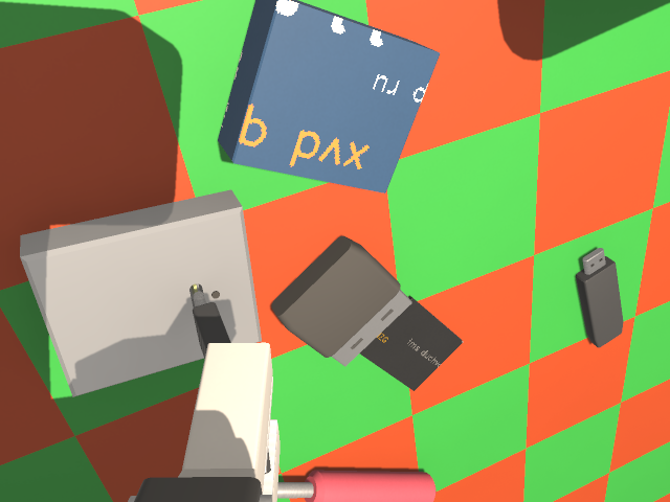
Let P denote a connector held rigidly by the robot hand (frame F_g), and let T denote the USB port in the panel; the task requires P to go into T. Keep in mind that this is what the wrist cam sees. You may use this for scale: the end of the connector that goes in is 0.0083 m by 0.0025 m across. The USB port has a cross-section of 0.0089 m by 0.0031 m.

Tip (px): (199, 302)
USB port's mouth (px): (198, 299)
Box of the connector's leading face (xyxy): [192, 290, 206, 314]
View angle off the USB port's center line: 35°
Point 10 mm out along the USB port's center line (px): (207, 322)
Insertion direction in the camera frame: [-0.39, -0.48, 0.79]
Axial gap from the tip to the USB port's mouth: 2 mm
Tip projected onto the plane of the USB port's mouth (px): (198, 299)
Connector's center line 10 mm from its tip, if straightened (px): (208, 326)
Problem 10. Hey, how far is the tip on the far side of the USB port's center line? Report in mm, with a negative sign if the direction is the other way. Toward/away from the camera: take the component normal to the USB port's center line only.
0
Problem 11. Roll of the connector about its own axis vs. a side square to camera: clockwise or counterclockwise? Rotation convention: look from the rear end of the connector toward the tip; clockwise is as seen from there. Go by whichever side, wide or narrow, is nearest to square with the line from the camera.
Clockwise
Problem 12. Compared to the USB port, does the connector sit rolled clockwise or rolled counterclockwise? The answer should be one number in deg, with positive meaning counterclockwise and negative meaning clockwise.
1
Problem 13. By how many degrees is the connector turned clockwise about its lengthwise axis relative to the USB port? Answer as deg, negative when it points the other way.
-1
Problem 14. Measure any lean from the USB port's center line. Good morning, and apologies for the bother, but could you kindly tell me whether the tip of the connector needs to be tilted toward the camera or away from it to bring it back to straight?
Away
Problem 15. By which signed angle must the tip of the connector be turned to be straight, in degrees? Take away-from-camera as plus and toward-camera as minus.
+10°
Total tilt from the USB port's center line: 10°
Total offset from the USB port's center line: 0 mm
